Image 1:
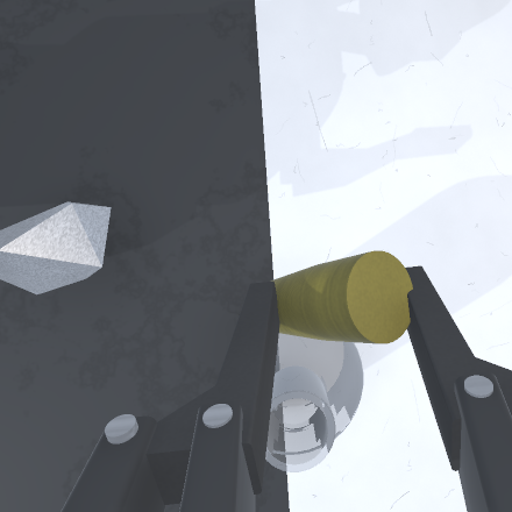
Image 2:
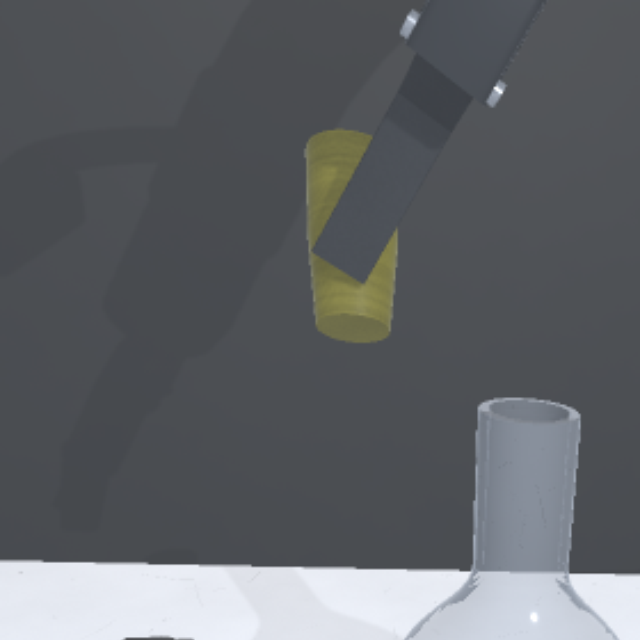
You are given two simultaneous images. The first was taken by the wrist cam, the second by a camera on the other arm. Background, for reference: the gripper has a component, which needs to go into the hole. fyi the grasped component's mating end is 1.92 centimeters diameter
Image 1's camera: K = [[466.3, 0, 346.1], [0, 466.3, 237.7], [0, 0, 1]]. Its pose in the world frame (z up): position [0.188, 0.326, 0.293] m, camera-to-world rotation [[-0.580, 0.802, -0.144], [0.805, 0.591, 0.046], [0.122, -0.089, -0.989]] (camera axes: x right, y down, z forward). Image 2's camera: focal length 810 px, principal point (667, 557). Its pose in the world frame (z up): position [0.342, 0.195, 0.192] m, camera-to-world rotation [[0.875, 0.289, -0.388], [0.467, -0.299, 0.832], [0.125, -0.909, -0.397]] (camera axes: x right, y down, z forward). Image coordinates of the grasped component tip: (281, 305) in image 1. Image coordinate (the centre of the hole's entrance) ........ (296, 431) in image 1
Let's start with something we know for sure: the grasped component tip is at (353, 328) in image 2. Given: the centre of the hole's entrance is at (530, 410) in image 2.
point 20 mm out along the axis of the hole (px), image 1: (297, 455)
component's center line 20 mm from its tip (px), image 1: (323, 301)
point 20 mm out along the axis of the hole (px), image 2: (535, 327)
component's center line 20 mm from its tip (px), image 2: (353, 245)
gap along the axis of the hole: 16.1 mm
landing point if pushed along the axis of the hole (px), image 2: (355, 399)
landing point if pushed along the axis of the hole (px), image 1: (282, 302)

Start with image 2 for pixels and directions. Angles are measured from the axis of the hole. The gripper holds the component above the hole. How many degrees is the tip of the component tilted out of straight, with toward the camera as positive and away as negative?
+32.9°

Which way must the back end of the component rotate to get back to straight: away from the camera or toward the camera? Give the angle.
Toward the camera, 32.9°

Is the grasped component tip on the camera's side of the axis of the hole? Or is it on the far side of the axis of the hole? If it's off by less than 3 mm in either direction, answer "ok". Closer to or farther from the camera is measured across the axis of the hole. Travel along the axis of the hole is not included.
ok

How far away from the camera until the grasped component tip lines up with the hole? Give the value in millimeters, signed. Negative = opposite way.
0.3

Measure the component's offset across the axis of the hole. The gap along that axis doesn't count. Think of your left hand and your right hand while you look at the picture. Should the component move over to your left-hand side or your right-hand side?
It should move over to the right-hand side.

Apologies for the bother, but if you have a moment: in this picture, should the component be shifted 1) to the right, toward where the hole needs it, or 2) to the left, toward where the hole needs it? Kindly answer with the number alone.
1

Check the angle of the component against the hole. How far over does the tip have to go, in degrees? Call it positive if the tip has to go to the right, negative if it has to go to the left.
-1.7°

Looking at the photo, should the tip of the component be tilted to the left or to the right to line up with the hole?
To the left.

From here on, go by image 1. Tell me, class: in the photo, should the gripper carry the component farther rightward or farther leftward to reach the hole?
It should carry it farther rightward.

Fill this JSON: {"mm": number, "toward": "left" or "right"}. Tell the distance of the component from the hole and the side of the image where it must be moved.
{"mm": 4.7, "toward": "right"}
